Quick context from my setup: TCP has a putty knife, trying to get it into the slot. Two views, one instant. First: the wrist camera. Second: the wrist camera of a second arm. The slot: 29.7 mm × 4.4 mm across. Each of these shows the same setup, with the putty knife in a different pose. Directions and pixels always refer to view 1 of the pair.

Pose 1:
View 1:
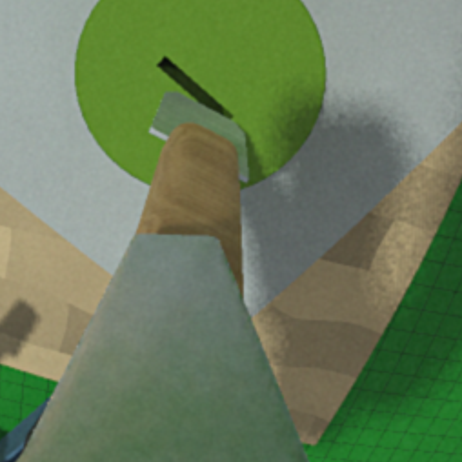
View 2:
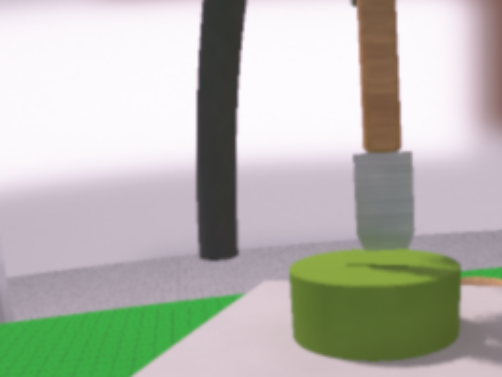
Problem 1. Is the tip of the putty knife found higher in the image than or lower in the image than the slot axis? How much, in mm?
lower, 3.5 mm
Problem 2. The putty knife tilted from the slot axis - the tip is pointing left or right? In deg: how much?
right, 2 degrees
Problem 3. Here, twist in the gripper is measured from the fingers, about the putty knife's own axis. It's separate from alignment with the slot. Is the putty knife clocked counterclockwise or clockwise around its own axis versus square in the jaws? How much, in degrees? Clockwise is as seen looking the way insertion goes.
clockwise, 26 degrees
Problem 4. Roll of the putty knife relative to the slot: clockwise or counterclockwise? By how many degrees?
counterclockwise, 14 degrees
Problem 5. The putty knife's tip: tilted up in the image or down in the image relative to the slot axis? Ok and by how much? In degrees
up, 1 degree
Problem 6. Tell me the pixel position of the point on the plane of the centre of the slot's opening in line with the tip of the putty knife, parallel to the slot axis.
(205, 101)

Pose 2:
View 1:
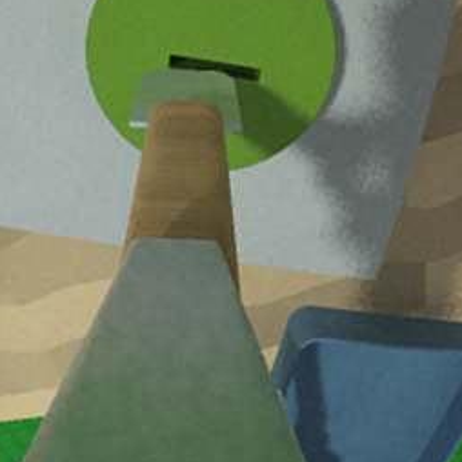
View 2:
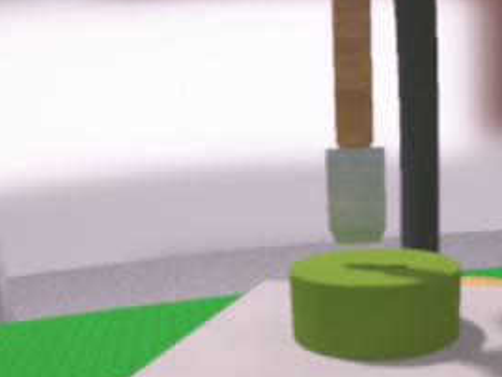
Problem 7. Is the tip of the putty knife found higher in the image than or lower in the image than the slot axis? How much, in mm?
higher, 1.1 mm
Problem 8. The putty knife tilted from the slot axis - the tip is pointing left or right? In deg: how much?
right, 1 degree
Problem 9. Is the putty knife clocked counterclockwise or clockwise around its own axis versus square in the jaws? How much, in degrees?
0 degrees
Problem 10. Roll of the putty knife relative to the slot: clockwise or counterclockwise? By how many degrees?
counterclockwise, 7 degrees
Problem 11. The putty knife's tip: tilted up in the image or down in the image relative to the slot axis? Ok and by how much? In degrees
up, 4 degrees
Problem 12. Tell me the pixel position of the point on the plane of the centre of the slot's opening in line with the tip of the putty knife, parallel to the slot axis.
(188, 64)

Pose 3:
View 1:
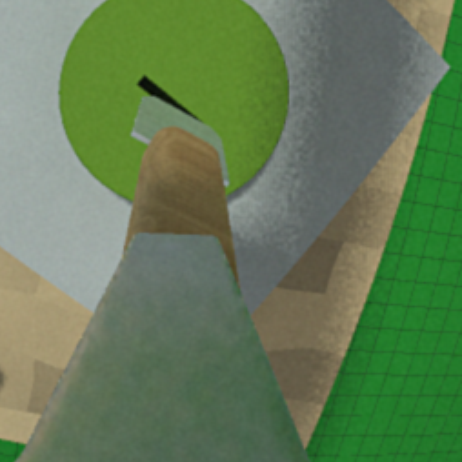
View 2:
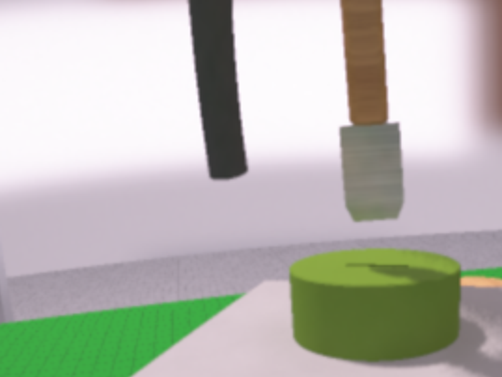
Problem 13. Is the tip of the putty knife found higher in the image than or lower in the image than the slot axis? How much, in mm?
lower, 0.2 mm
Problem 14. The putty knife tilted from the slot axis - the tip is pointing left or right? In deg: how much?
right, 9 degrees
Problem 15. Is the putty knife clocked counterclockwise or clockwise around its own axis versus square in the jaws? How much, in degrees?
clockwise, 27 degrees
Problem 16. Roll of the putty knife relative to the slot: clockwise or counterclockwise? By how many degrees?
counterclockwise, 11 degrees
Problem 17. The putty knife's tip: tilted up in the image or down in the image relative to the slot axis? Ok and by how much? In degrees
up, 9 degrees
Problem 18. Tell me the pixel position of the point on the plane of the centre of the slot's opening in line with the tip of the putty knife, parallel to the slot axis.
(172, 107)

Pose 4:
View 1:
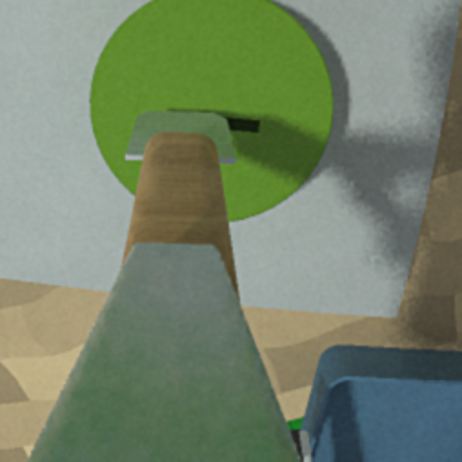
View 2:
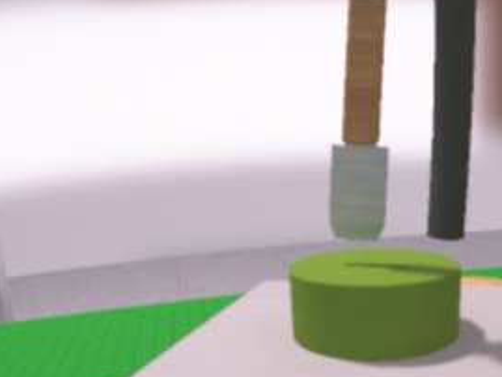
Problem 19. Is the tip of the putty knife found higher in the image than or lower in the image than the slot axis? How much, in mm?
higher, 5.6 mm
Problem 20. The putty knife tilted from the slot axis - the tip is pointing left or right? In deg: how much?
left, 4 degrees
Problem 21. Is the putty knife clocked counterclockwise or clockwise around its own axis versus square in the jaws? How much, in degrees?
0 degrees
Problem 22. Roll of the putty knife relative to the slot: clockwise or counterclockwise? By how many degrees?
counterclockwise, 2 degrees
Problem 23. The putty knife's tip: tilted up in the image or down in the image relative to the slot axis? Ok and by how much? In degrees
up, 1 degree
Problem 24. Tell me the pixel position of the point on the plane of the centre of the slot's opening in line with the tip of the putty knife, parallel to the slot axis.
(184, 104)
